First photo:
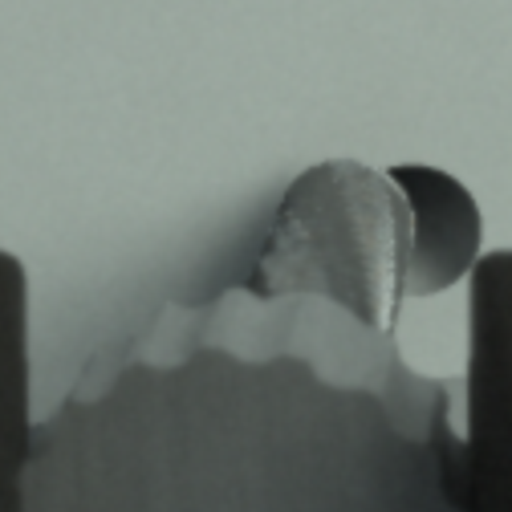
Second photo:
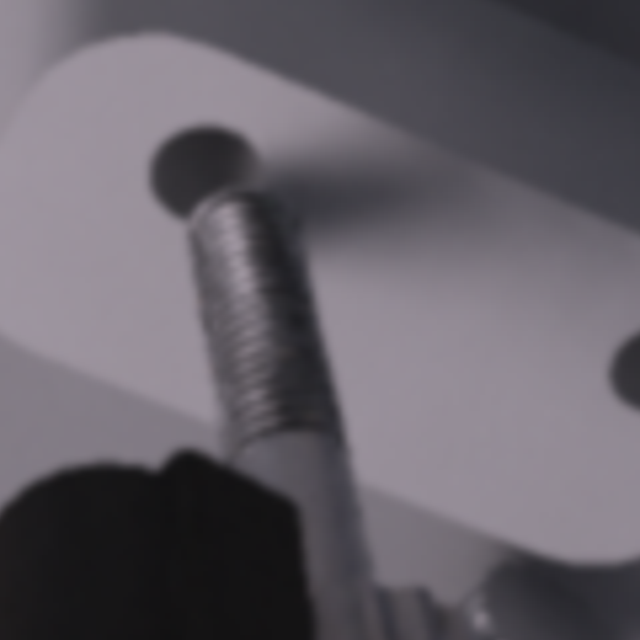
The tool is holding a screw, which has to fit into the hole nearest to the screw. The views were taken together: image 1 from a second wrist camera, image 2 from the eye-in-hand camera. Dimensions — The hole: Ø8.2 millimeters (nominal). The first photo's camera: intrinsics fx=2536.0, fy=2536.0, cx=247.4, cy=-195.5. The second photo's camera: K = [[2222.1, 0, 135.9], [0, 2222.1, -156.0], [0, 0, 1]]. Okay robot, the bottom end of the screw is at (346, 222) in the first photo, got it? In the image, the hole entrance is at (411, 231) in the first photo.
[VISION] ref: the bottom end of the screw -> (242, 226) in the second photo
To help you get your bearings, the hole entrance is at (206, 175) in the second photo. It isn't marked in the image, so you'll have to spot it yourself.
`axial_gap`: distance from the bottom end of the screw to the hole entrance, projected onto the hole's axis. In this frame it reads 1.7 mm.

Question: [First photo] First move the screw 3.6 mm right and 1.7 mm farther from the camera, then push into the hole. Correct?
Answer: No. Tilt the screw's rear end 7.2 deg right and 4.7 deg farther from the camera, pivoting on its leading end. Then make that move, and slide it straight in.
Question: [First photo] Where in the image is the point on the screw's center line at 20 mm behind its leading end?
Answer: (307, 349)
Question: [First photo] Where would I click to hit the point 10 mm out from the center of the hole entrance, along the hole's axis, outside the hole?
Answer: (422, 302)
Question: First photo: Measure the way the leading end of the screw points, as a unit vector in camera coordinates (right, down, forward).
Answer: [0.14, -0.15, 0.98]
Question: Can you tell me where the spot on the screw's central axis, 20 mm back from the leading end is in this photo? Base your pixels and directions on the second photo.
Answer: (283, 443)
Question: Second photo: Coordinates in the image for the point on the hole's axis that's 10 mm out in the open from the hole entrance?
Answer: (213, 259)
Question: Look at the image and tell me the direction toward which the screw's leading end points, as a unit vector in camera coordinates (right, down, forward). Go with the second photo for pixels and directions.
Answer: [-0.09, -0.54, 0.84]
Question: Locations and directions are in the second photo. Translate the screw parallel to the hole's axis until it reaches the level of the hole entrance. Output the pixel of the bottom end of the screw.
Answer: (241, 212)
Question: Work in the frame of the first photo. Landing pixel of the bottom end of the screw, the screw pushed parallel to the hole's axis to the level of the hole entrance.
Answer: (345, 211)
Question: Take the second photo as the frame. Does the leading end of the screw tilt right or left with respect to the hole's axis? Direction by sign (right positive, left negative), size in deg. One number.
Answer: -3.7
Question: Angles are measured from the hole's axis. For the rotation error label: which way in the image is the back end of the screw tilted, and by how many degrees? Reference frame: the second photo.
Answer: Right, 3.7°
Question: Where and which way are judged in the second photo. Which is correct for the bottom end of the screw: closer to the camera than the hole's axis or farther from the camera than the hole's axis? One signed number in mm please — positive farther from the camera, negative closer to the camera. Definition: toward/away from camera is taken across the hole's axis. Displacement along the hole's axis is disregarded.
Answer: 3.3
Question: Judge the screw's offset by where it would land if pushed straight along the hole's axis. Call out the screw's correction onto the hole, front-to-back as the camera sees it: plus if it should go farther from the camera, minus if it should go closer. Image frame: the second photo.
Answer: -3.3 mm
